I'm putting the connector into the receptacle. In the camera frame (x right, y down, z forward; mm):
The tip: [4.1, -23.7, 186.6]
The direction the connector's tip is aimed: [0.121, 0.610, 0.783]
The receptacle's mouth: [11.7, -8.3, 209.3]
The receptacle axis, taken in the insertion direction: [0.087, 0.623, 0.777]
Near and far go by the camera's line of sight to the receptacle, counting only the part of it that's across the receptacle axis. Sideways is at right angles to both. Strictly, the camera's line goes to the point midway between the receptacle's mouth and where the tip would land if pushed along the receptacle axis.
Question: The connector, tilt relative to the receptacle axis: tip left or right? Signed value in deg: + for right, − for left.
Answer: +2.0
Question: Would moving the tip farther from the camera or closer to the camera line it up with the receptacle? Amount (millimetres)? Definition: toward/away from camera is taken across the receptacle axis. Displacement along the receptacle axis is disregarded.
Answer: farther, 2.0 mm
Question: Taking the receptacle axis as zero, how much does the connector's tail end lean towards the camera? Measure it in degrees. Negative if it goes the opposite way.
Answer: +0.7
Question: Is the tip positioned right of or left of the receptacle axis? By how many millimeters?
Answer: left, 5.3 mm
